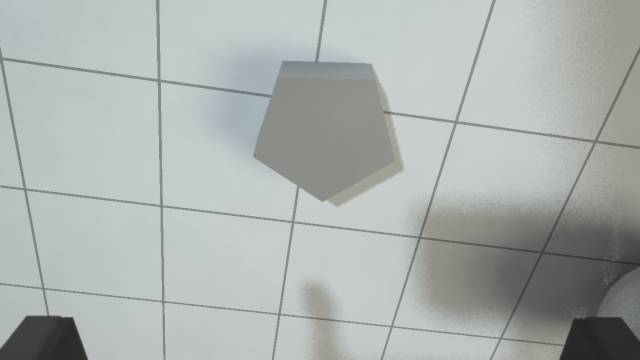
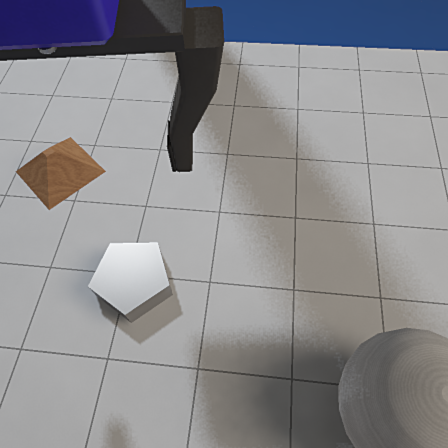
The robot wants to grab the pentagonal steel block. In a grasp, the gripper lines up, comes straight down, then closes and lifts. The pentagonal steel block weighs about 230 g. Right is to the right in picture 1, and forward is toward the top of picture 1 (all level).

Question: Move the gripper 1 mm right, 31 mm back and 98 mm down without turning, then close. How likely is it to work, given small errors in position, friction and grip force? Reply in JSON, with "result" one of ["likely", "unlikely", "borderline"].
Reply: {"result": "unlikely"}

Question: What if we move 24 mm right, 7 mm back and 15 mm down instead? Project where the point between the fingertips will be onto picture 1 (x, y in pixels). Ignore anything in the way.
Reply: (437, 312)

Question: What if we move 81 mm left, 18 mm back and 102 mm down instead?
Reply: (101, 156)

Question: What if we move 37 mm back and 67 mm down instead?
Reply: (322, 259)
